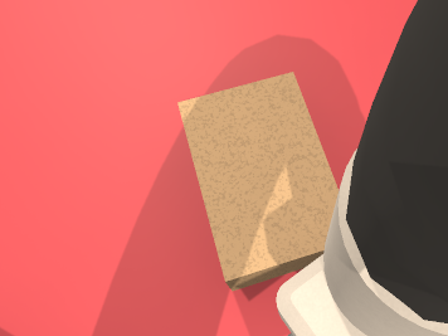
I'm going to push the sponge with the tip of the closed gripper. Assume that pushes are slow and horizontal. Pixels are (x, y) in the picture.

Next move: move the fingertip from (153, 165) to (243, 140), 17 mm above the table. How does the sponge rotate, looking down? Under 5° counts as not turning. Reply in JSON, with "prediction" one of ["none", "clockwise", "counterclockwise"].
{"prediction": "clockwise"}
